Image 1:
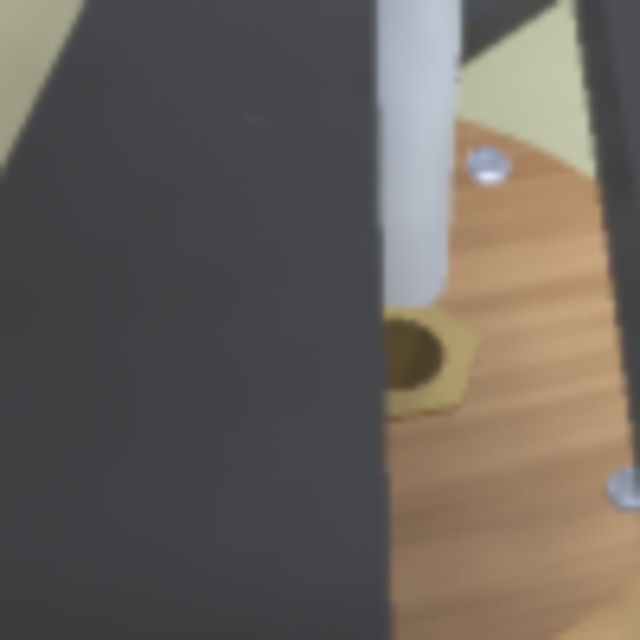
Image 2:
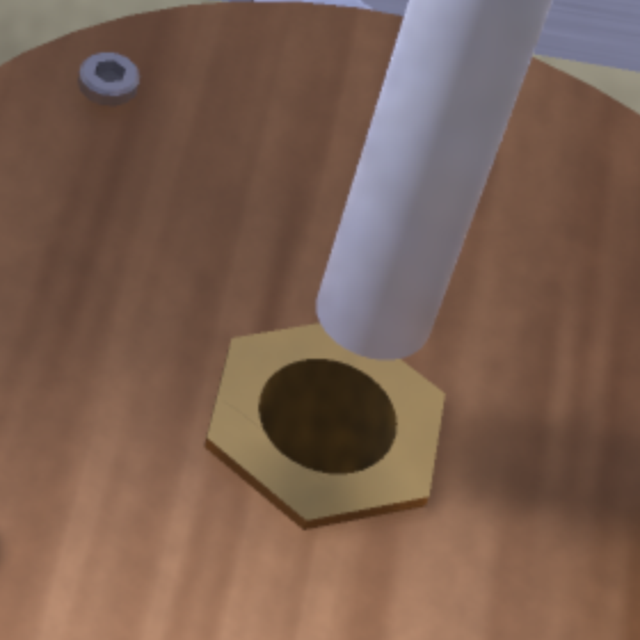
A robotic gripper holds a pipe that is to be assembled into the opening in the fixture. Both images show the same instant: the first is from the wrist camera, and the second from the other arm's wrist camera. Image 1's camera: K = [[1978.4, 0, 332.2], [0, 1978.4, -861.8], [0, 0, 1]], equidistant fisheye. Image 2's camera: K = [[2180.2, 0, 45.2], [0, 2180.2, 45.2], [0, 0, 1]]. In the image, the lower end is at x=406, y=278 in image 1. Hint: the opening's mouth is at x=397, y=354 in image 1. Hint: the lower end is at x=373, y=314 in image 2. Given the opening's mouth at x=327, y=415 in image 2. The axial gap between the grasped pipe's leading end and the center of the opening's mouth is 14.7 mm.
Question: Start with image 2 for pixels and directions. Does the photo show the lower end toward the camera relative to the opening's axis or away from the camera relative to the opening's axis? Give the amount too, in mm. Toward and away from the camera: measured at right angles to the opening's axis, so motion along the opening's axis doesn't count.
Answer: toward, 0.2 mm

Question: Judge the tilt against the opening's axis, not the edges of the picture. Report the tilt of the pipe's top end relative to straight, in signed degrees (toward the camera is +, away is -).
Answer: -3°

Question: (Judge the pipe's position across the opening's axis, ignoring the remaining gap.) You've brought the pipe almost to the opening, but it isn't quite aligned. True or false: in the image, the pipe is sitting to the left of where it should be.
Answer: False

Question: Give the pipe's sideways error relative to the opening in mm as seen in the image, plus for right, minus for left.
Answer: +1.2 mm

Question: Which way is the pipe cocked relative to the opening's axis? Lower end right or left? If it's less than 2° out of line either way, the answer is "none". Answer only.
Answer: none
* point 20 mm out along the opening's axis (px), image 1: x=411, y=260
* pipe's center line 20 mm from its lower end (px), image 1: x=410, y=174
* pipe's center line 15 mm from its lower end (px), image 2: x=417, y=185
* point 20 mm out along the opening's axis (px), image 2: x=373, y=266
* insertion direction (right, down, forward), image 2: [-0.09, 0.71, 0.70]
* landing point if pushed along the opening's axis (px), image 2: x=340, y=421
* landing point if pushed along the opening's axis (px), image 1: x=396, y=346
